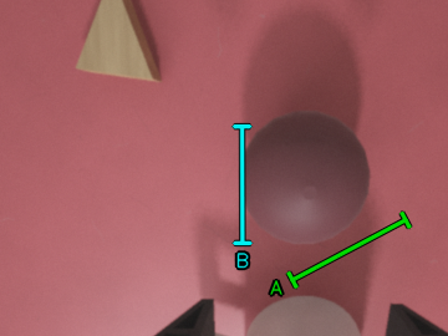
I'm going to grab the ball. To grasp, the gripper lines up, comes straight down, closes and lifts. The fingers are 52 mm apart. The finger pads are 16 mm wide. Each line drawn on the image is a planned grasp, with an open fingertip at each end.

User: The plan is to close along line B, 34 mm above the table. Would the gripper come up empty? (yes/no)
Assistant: yes
